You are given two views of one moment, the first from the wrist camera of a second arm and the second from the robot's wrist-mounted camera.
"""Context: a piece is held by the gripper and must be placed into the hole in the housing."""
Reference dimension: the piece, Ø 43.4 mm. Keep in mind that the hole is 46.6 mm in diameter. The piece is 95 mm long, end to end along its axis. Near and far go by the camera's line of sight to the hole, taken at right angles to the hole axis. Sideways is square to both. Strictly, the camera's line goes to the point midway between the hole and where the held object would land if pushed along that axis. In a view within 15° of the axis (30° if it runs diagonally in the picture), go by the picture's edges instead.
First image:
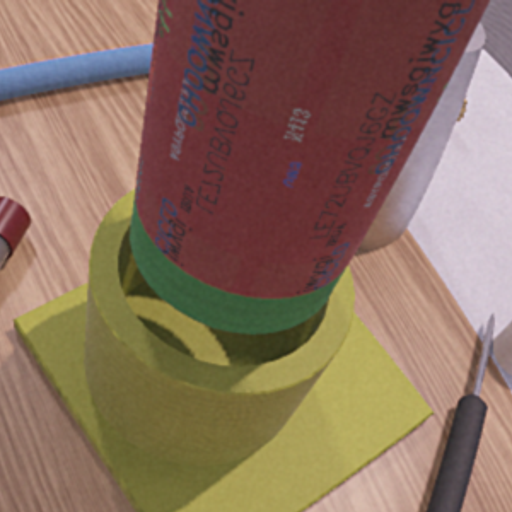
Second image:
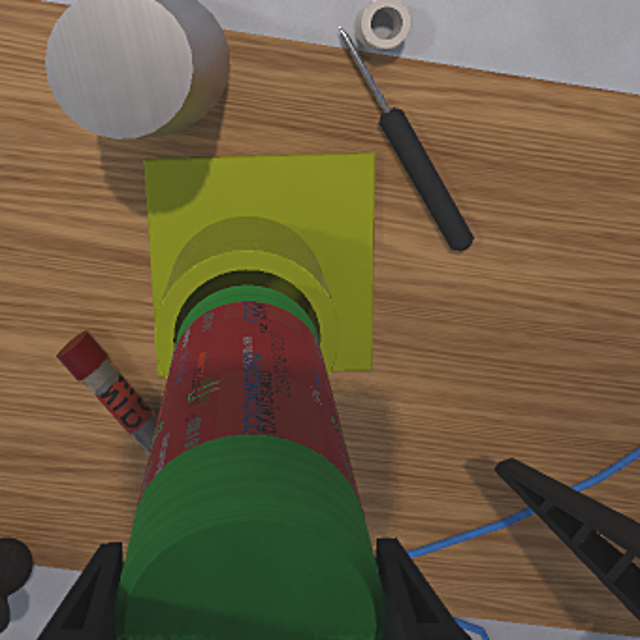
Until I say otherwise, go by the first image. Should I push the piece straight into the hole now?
Yes. It's lined up and straight, so slide it straight in.
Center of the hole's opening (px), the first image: (226, 269)
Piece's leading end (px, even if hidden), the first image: (235, 247)
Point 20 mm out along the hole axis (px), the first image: (246, 209)
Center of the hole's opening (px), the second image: (247, 339)
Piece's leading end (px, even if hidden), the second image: (247, 350)
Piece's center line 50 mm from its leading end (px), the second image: (248, 451)
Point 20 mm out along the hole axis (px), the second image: (247, 370)
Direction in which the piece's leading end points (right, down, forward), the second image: [-0.01, -0.21, 0.98]
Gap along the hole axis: 0.0080 m
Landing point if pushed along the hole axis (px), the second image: (247, 338)
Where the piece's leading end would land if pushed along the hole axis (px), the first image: (227, 269)
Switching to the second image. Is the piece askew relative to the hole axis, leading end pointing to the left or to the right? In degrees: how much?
0°
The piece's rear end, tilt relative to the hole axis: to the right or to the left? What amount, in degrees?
0°
